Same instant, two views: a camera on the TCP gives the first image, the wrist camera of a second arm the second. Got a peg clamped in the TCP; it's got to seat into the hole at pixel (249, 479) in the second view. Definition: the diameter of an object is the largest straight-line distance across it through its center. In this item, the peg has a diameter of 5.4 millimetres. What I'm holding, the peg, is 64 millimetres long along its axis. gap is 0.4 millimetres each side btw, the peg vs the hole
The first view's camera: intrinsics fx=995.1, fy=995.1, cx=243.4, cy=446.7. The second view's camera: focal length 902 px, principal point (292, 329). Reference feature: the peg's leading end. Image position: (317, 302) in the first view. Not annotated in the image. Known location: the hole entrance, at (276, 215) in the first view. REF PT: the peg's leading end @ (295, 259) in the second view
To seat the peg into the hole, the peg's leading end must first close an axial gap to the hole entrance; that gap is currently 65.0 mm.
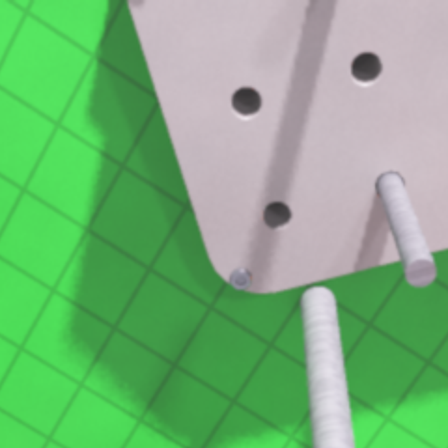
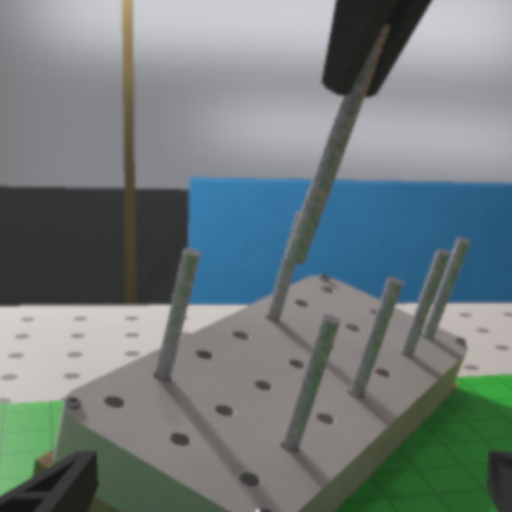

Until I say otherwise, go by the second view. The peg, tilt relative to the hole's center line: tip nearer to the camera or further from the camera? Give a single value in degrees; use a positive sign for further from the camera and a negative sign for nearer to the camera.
2.6

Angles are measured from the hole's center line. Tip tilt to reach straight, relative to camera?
2.6° toward the camera.

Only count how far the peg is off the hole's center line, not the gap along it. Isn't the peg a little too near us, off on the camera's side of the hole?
No

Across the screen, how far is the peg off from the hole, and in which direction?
5.4 mm to the left

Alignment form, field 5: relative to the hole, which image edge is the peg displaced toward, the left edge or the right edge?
Left edge
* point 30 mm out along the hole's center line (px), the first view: (281, 272)
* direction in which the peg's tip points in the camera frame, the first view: [0.00, -0.62, 0.79]
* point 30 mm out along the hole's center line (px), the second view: (276, 391)
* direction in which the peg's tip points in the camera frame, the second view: [-0.31, 0.83, 0.46]
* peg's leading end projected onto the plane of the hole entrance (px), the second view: (237, 455)
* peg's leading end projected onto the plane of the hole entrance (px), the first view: (299, 169)

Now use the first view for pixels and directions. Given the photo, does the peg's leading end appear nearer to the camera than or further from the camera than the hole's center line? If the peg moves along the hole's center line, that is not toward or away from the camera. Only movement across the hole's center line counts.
nearer

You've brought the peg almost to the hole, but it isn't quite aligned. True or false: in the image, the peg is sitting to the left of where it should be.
False
